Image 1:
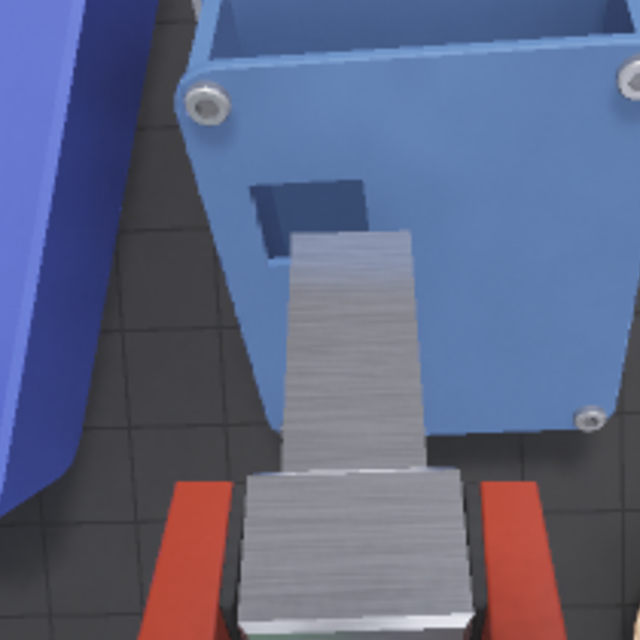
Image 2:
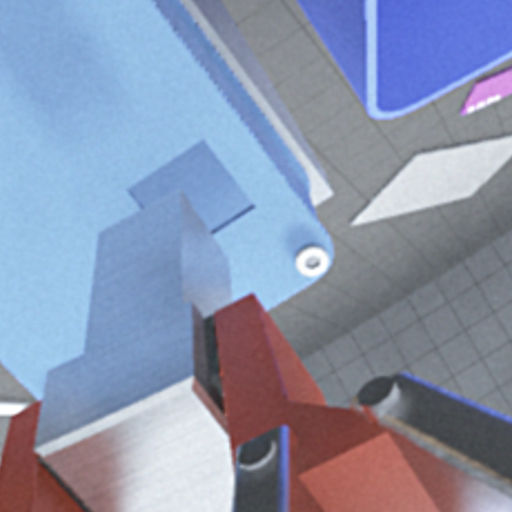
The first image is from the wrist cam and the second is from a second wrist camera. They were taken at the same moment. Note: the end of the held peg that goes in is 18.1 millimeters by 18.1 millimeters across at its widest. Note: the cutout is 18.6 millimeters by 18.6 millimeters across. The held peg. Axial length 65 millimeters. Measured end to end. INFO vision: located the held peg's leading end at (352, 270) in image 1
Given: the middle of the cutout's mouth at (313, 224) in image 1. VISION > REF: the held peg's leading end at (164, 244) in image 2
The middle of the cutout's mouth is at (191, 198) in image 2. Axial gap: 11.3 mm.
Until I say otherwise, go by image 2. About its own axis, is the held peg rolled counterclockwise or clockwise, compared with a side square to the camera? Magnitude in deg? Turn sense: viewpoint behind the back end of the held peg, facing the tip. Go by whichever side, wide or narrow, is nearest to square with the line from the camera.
32° counterclockwise
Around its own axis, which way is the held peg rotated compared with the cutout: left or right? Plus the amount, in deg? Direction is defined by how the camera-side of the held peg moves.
4° right
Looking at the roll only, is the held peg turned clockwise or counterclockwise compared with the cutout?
clockwise
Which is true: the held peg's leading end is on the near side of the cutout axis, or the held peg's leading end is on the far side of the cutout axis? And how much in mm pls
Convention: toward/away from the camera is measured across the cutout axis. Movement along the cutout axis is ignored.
3.7 mm to the far side
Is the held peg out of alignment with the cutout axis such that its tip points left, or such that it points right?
right
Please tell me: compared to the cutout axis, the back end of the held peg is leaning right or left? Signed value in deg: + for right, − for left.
-2
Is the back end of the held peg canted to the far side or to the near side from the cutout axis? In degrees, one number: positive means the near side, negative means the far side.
-1
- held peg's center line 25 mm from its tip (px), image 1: (354, 395)
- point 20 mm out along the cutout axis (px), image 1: (306, 313)
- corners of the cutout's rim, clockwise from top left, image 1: (248, 185), (362, 179), (373, 260), (267, 266)
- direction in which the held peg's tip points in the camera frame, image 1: [-0.04, -0.77, 0.64]
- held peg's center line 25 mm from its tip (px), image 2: (163, 318)
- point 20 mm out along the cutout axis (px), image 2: (196, 247)
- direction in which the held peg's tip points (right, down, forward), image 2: [0.01, -0.37, 0.93]
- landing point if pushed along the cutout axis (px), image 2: (162, 217)
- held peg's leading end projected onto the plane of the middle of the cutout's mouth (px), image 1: (354, 222)
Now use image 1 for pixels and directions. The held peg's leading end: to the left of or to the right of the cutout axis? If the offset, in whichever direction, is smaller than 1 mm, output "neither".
right
